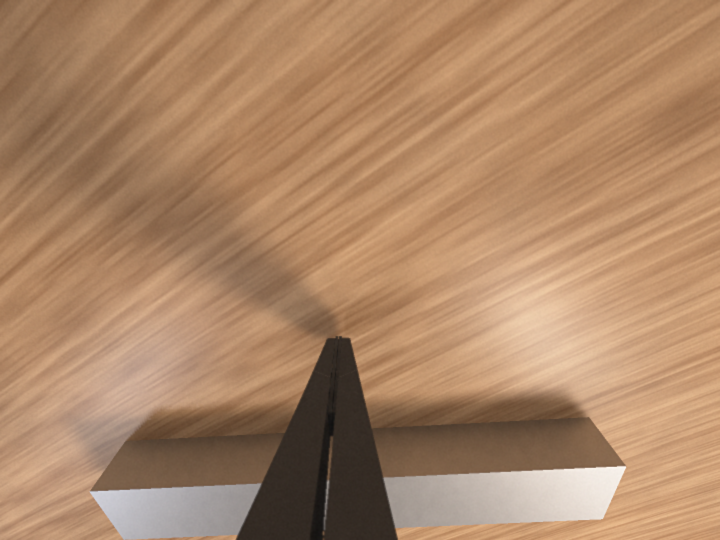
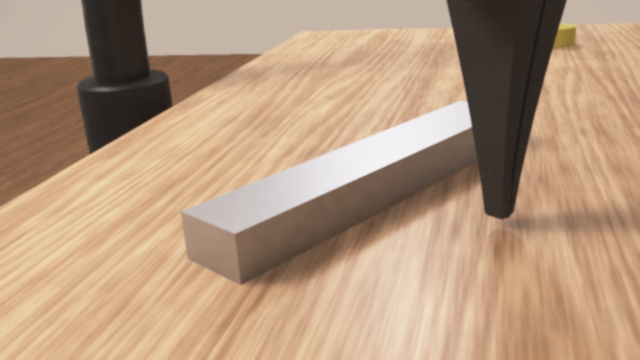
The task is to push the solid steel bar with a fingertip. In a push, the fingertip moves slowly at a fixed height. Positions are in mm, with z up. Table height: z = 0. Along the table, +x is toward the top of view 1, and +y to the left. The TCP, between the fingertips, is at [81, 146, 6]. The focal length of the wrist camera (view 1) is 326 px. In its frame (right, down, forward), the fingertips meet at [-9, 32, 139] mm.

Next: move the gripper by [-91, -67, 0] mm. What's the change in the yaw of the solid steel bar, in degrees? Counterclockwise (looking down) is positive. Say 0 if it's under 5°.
-18
